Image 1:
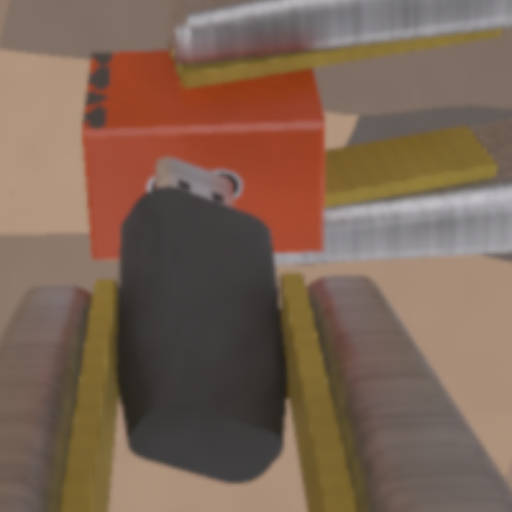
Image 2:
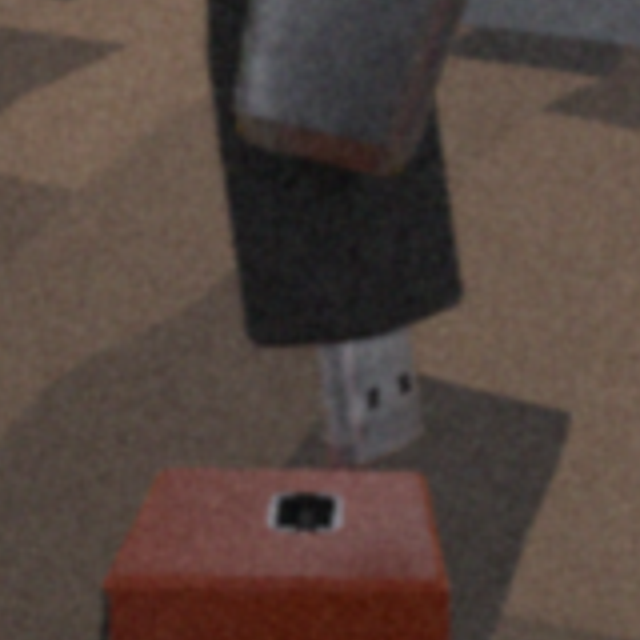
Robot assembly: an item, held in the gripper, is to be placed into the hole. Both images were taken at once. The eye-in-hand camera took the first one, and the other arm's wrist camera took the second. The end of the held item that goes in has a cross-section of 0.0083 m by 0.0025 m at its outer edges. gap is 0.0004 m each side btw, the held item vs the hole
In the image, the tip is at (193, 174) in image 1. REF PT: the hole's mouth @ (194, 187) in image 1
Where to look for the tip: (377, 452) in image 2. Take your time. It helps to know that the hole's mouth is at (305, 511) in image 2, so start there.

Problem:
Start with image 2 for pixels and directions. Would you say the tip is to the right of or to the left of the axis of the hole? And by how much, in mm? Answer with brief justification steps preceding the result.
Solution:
Tip at (377, 452), hole at (305, 511)
Gap along the axis ≈ 3.3 mm
Pushed straight in, it lands at (377, 512)
Its miss has a component of 72.2 px to the right
Scale that way ≈ 18.44 px/mm
Offset = 72.2 / 18.44 = 3.9 mm
Final answer: Right, 3.9 mm

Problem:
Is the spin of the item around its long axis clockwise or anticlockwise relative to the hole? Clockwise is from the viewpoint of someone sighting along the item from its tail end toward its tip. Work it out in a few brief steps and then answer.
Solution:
Across its tip, its midline runs from (357, 452) to (398, 451)
Matched to the hole, that would run from (355, 455) to (400, 449)
So it's rolled about 29° clockwise
Final answer: Clockwise

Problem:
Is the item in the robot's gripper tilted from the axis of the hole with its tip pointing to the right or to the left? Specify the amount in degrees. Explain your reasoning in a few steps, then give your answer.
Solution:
Tip at (377, 452)
10 mm back along its center line: (351, 269)
If it were straight, that would be at (379, 267)
The difference has a component of 27.4 px to the left
At about 18.41 px/mm, that's 27.4 / 18.41 = 1.5 mm
Its tail end leans asin(1.5 / 10) = 9° that way, so its tip points to the right
Final answer: Right, 9°

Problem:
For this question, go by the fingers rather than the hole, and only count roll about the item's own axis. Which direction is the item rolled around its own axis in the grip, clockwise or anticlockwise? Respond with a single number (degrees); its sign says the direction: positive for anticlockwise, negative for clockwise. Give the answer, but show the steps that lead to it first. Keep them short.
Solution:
Across its tip, its midline runs from (357, 452) to (398, 451)
Square in the fingers, that would run from (355, 455) to (400, 449)
So it's rolled about 29° clockwise
Final answer: -29
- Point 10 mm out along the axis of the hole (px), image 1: (197, 252)
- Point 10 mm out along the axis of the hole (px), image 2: (306, 327)
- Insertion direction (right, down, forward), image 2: [-0.01, 1.00, -0.02]
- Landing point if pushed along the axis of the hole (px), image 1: (192, 155)

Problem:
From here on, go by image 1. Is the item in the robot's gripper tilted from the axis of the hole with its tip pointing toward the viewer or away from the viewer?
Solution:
Toward

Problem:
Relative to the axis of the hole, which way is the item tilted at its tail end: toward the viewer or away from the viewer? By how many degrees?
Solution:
Away, 9°
